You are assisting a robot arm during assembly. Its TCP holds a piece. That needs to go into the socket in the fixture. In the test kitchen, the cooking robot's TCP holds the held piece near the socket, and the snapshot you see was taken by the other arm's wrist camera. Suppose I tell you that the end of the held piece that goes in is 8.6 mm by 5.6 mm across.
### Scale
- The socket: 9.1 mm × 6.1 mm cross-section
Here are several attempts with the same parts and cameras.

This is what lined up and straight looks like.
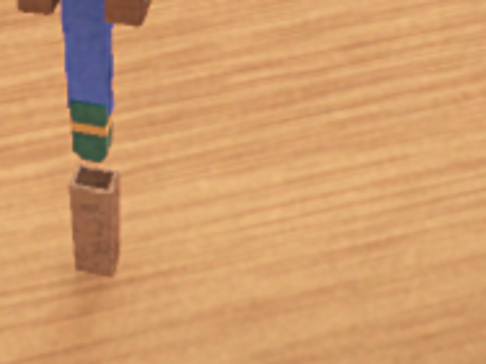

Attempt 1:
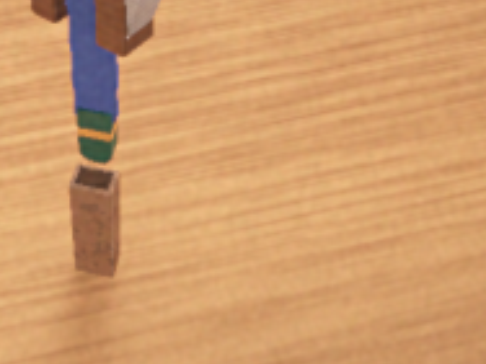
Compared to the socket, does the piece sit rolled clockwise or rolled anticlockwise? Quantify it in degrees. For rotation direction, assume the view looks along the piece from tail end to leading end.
1 deg clockwise

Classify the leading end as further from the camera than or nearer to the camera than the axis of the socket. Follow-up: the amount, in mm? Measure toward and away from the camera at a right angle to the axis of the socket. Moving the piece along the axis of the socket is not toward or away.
4 mm further

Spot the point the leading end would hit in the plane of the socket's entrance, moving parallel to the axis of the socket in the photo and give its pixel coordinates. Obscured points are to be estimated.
(98,166)

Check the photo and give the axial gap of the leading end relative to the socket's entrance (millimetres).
3

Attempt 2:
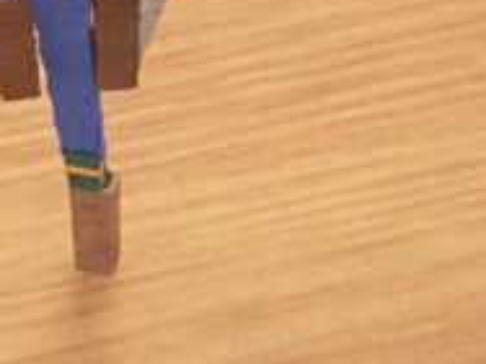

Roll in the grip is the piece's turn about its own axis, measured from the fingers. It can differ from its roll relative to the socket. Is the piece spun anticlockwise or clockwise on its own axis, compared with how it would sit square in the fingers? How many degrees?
19 deg clockwise

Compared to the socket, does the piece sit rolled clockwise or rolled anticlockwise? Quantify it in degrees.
2 deg anticlockwise

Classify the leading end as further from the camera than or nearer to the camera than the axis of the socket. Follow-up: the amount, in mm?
4 mm nearer

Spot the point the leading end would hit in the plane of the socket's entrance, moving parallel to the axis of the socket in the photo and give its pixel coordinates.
(89,190)

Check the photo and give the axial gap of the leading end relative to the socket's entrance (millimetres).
1

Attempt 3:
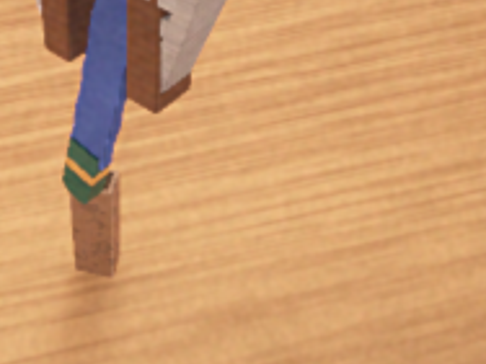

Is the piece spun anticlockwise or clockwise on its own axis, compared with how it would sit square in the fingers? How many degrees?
0 deg

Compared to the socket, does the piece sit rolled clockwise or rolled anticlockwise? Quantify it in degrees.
29 deg clockwise

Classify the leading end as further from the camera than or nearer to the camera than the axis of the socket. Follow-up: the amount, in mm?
10 mm nearer

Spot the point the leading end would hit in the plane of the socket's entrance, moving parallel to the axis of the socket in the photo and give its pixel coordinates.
(81,207)

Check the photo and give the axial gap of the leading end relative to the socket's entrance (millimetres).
5

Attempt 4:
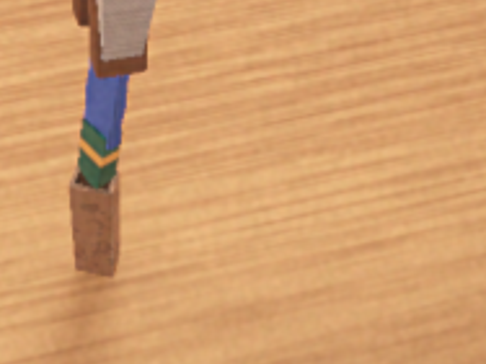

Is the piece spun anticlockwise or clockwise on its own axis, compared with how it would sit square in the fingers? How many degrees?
27 deg anticlockwise

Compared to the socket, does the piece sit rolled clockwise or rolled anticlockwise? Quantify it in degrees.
37 deg clockwise

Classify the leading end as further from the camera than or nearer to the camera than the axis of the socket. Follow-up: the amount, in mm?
1 mm nearer

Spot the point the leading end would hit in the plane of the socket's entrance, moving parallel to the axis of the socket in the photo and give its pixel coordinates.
(95,182)

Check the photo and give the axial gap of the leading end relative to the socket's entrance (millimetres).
0

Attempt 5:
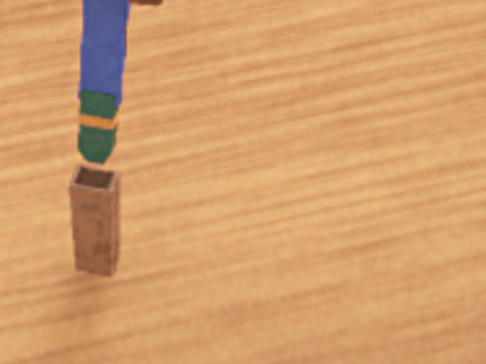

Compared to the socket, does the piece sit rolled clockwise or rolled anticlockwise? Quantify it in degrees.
1 deg clockwise

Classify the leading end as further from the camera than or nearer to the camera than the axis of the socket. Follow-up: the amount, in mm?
2 mm further

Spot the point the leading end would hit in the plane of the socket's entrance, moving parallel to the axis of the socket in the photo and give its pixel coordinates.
(96,173)

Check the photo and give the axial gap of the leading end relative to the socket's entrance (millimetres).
5
